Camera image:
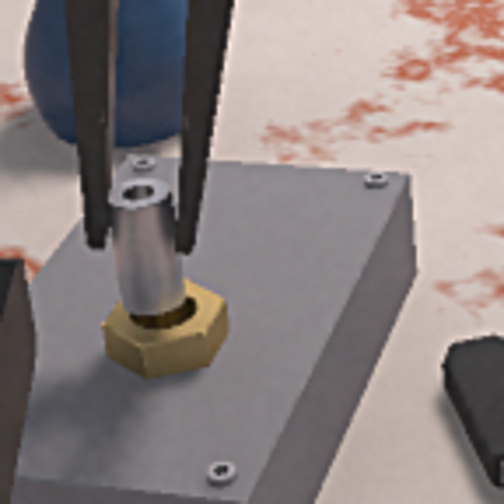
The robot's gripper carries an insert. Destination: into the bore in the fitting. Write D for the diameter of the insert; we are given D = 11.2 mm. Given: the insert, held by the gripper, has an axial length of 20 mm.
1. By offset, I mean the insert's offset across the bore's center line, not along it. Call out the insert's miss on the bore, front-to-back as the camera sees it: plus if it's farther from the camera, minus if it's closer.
+2 mm
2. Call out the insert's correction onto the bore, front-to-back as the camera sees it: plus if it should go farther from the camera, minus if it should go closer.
-2 mm
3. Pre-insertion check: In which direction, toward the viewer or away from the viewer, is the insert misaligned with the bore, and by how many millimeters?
Away from the viewer, 2 mm
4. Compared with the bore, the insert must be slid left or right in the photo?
Right
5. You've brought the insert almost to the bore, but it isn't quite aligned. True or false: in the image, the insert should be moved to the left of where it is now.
False
